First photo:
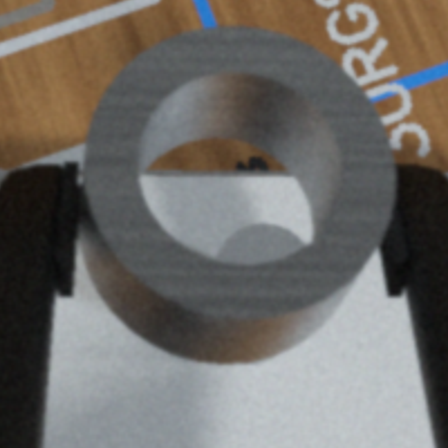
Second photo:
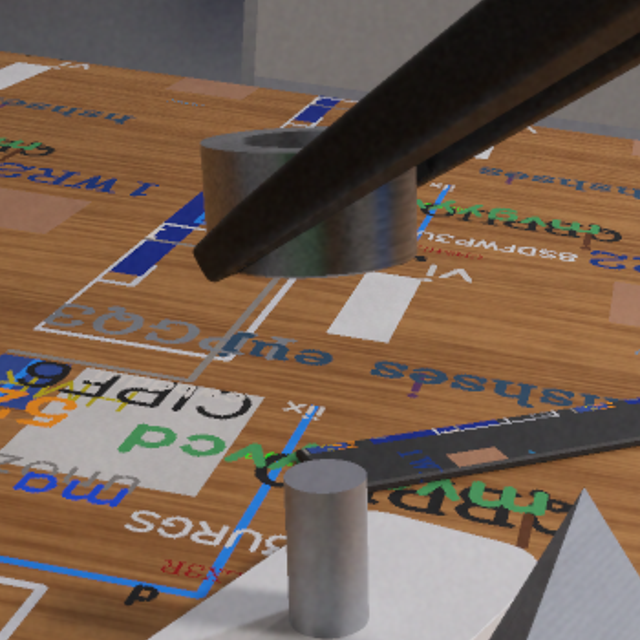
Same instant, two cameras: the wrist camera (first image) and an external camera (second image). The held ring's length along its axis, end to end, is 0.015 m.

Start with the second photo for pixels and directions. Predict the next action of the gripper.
Swing the held ring's tail end 3.7° towards the camera, pivoting on its leading end. Shift the held ring 9.7 mm away from the camera. Then push it straight on.
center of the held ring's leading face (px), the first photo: [219, 224]
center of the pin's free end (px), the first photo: [265, 272]
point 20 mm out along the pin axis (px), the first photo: [284, 225]
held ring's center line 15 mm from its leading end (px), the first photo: [240, 167]
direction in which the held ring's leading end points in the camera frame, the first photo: [-0.09, 0.46, 0.89]
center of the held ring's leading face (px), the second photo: [313, 256]
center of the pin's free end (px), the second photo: [325, 475]
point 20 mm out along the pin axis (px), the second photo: [321, 349]
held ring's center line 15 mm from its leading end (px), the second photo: [308, 142]
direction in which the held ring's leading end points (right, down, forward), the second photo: [0.02, 0.95, 0.31]
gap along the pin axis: 36.4 mm
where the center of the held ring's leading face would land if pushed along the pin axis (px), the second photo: [320, 503]
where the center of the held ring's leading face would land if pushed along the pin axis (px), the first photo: [196, 312]
